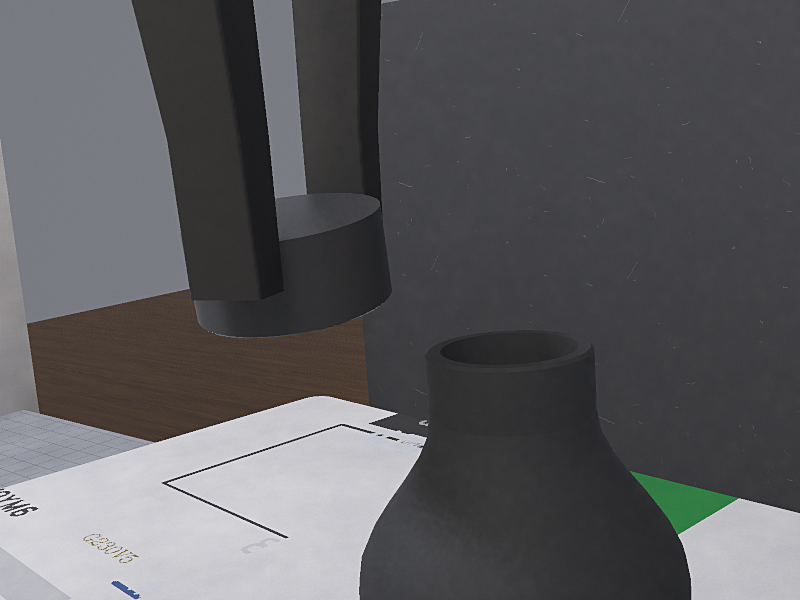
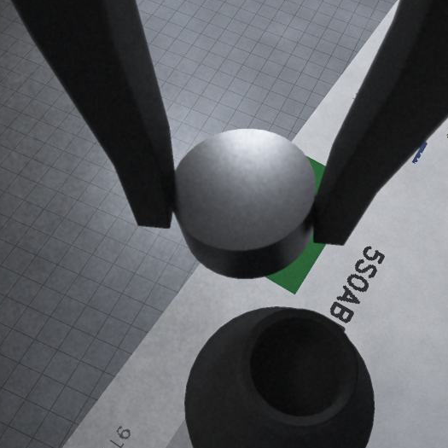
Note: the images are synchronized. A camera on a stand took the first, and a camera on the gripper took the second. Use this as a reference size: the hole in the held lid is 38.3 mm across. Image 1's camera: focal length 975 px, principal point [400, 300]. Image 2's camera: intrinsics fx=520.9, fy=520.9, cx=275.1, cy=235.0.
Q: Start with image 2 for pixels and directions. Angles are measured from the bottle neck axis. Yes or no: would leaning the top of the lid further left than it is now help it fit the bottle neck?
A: no

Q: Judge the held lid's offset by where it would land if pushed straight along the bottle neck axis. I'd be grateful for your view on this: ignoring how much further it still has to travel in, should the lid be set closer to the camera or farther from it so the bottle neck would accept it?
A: closer

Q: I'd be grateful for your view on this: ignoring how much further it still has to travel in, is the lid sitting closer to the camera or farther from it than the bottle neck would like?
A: farther

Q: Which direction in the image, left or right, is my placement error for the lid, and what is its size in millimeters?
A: Left, 26 mm

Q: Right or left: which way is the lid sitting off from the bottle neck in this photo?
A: left

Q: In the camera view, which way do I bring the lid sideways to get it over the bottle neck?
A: To the right
